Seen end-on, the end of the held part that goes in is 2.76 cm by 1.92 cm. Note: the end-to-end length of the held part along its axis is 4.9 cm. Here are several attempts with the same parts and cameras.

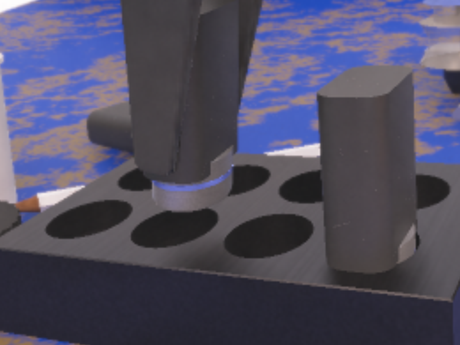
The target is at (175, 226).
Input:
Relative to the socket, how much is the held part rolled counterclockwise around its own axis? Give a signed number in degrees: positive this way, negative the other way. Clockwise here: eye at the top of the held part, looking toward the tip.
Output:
3

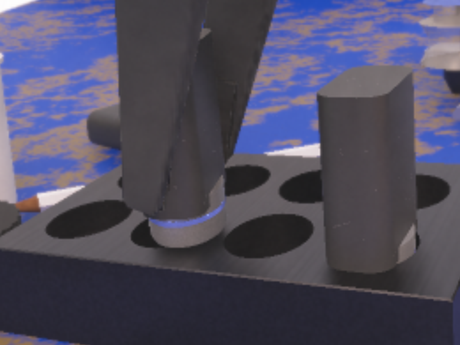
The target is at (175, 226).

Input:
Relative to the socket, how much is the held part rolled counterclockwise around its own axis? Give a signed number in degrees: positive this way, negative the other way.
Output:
12

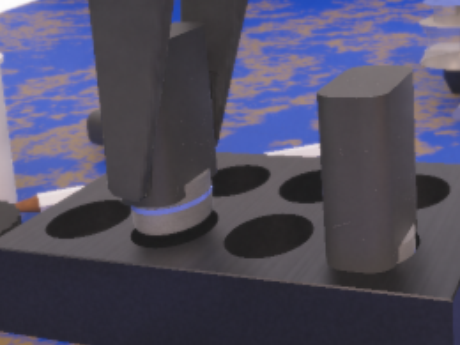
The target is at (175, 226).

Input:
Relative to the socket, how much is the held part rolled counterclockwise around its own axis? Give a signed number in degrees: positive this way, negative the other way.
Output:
0

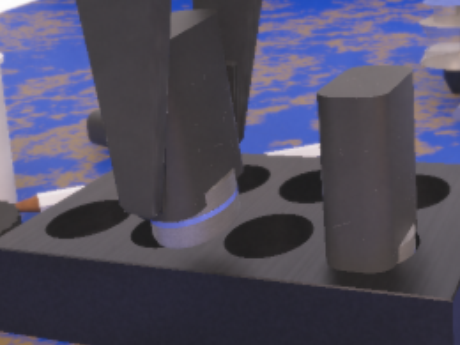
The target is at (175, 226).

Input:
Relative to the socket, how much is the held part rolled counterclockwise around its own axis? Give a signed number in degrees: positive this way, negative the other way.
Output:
-4

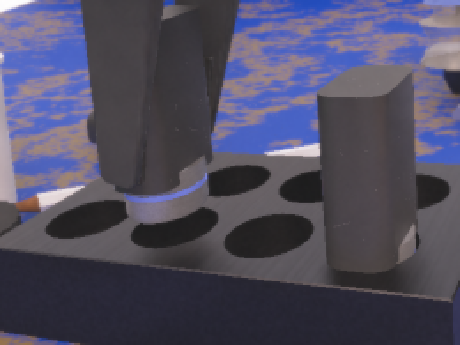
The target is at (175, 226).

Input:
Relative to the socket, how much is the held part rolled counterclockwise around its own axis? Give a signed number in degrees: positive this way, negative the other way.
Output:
0

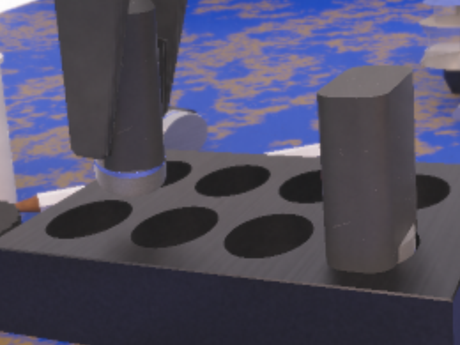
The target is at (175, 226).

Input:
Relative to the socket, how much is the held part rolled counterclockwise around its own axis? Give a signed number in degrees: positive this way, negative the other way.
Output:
37

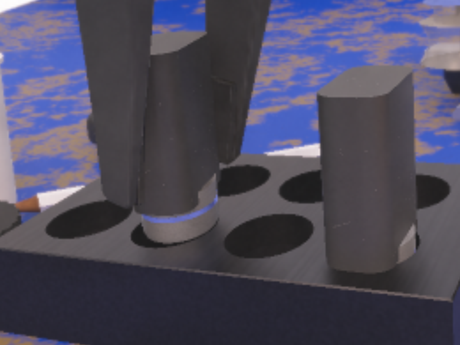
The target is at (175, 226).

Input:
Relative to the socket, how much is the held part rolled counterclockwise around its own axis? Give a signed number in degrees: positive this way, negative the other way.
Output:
8

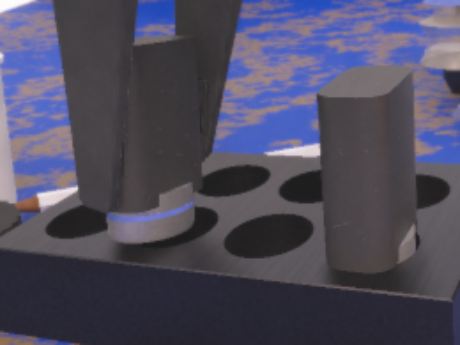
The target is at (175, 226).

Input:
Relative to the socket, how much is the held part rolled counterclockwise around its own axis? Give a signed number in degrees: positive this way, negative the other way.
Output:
-7
